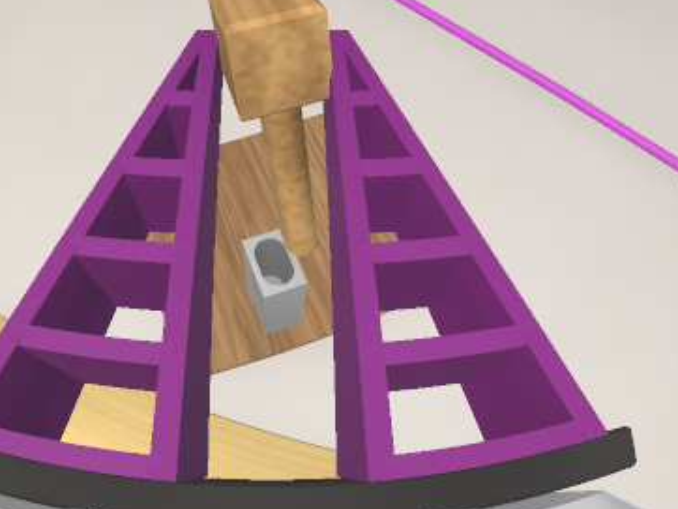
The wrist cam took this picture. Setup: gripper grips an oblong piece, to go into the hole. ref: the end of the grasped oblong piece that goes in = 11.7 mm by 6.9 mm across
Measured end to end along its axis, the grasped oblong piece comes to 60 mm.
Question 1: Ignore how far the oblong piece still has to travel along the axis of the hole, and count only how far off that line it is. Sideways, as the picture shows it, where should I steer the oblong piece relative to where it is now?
Further left

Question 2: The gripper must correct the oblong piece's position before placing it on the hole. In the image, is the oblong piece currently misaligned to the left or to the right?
To the right

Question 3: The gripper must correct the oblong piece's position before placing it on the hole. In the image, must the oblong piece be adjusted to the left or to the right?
To the left

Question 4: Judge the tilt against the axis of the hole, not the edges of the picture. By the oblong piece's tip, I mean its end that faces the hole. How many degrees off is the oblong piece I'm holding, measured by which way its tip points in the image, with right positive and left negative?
8°

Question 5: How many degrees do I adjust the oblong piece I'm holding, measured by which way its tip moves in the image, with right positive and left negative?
-8°

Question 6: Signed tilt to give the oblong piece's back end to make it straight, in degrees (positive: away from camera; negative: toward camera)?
-18°

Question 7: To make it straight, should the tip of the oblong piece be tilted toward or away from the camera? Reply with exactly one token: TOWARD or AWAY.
AWAY

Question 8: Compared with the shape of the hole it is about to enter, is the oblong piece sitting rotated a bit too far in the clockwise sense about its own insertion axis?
Yes

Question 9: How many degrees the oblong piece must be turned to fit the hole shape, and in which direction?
4° counterclockwise

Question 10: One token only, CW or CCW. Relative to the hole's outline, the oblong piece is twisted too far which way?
CW

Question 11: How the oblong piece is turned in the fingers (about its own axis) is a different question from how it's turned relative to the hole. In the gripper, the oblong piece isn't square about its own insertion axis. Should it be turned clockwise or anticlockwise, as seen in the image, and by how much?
clockwise, 15°

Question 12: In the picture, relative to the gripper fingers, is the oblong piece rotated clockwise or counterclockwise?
It's rotated counterclockwise.

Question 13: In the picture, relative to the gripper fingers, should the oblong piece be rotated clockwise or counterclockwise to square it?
It should be rotated clockwise.

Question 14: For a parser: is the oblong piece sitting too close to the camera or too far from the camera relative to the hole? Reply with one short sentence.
It is too far from the camera.

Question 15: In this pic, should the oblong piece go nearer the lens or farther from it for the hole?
Nearer
